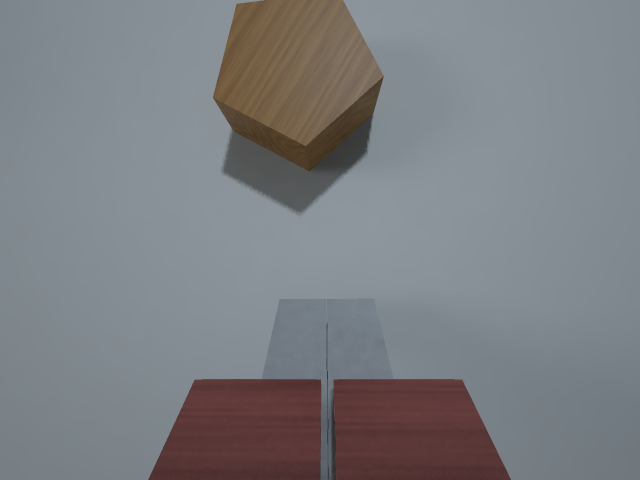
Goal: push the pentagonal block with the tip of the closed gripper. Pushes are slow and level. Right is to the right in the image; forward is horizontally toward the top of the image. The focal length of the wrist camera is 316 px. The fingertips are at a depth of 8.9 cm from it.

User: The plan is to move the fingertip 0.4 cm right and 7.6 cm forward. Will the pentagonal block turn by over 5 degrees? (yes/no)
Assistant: yes

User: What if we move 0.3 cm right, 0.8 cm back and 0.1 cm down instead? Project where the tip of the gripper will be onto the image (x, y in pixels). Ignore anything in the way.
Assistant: [337, 340]
